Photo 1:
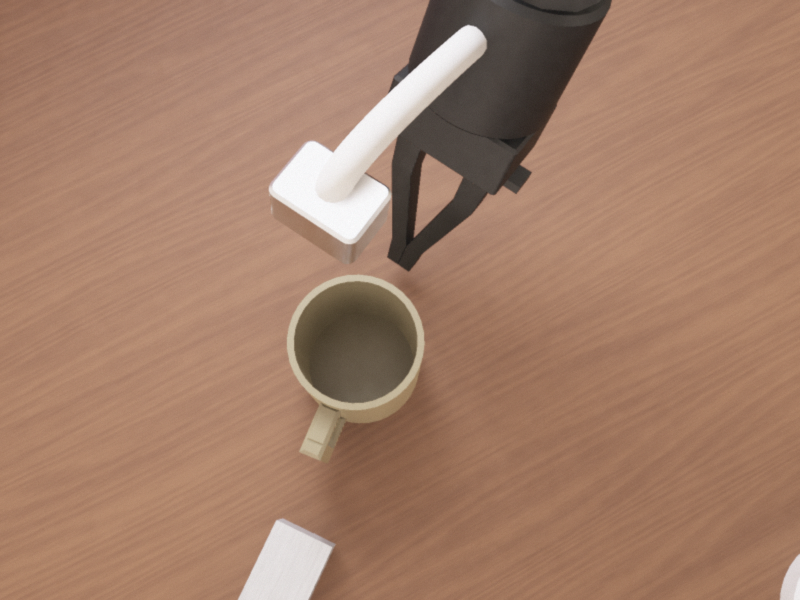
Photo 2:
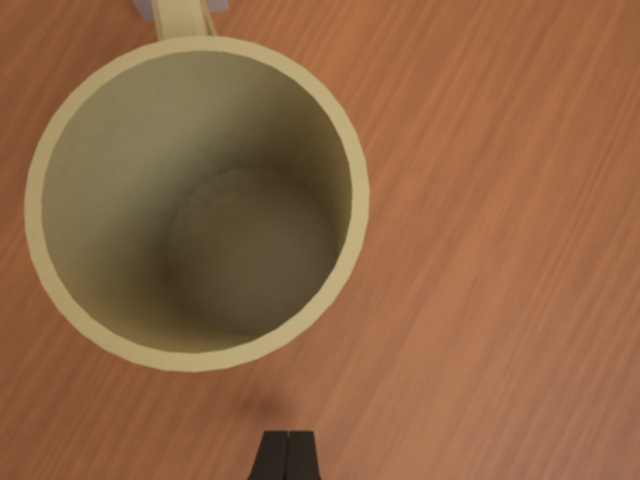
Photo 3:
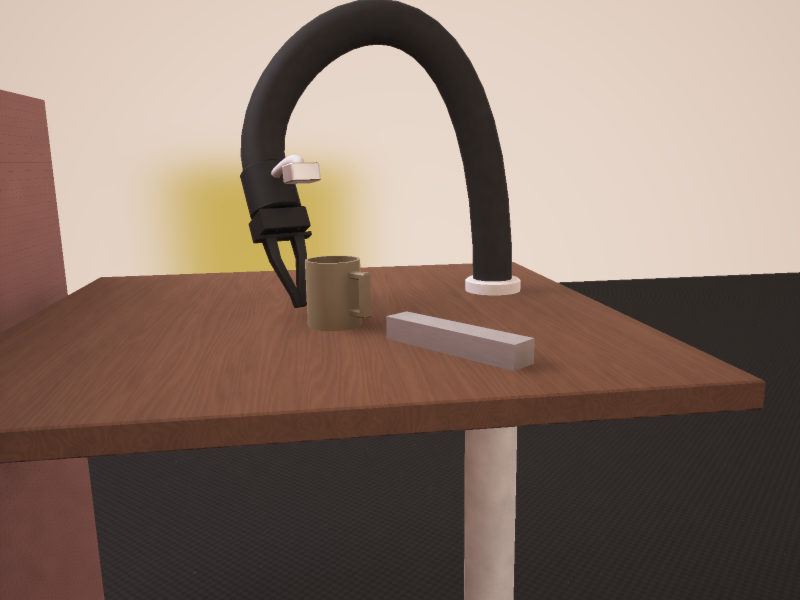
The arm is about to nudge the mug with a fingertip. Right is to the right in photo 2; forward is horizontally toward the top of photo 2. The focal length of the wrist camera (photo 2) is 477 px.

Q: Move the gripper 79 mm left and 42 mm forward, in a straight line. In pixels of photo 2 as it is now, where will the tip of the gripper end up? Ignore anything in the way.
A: (64, 315)

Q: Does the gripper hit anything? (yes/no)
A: no
